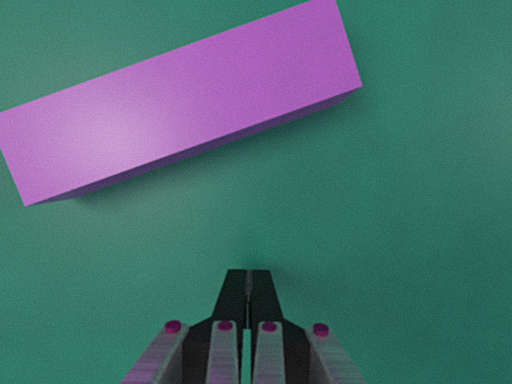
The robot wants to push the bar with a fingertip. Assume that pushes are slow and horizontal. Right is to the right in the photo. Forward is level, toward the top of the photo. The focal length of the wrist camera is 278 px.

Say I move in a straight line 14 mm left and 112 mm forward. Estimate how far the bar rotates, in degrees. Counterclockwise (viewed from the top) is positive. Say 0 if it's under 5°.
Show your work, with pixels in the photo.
The push goes from (248, 283) to (216, 41).
In the photo, it goes mostly up.
The center of mass is at (184, 109).
The push's line passes right of the center of mass.
Pushing up, right of the center of mass, turns it counterclockwise.
Answer: 37

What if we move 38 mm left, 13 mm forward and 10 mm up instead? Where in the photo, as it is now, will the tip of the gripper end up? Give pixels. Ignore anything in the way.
(161, 263)

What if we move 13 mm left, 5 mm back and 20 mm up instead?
(217, 315)

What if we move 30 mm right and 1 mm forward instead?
(310, 281)
